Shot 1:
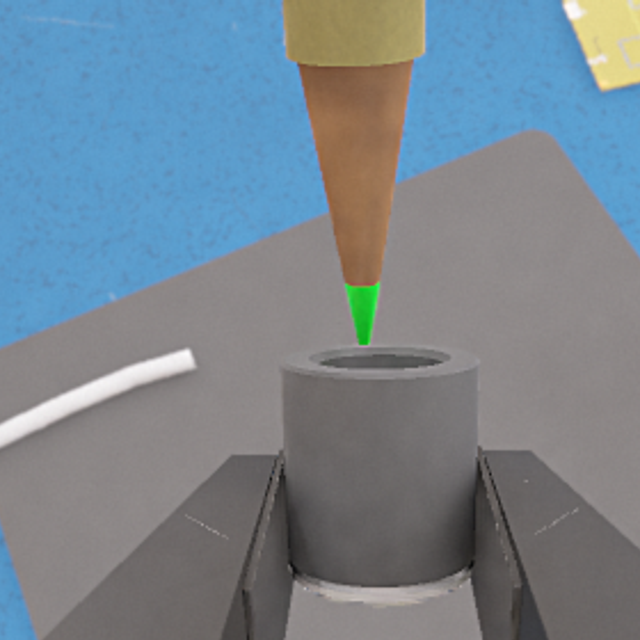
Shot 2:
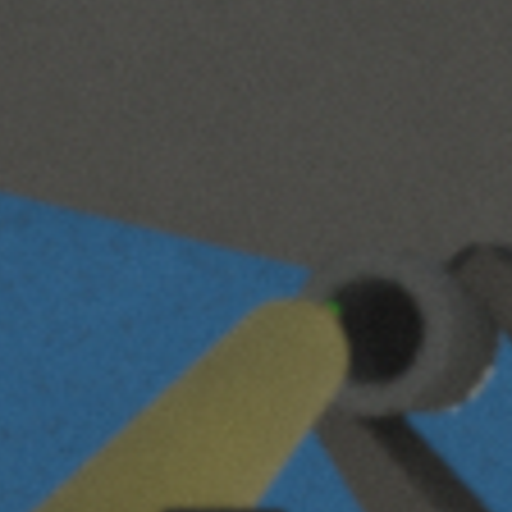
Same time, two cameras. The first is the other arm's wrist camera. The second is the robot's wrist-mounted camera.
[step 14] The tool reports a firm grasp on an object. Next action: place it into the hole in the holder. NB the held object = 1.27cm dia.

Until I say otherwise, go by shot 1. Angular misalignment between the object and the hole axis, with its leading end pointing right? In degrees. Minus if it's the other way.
1
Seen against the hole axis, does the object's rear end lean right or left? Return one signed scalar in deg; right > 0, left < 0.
-1
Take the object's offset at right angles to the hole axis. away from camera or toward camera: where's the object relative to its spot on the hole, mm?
away from camera, 5.1 mm
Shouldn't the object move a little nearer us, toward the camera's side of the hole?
Yes
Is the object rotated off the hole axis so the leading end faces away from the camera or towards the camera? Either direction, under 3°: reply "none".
Away
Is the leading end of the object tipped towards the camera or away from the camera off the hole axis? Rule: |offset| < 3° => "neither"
Away
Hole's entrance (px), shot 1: [380, 357]
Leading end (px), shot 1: [364, 343]
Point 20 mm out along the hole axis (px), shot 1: [378, 150]
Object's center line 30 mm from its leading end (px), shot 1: [354, 33]
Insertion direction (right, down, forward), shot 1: [0.01, 0.94, 0.35]
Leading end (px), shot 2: [330, 309]
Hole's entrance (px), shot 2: [368, 330]
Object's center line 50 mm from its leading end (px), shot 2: [251, 398]
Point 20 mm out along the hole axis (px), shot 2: [311, 324]
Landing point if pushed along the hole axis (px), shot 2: [332, 309]
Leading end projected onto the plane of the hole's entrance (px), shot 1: [364, 350]
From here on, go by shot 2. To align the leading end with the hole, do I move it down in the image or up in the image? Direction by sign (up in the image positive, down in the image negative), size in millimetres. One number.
-2.0
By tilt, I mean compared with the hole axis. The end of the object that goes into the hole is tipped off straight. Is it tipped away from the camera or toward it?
away
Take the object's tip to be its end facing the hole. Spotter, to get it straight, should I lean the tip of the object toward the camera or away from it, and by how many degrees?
Toward the camera, 12°
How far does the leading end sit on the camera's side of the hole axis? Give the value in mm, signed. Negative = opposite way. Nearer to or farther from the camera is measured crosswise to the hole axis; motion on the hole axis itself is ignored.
-5.0
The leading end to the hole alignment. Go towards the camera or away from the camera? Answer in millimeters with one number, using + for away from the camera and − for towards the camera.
-5.0
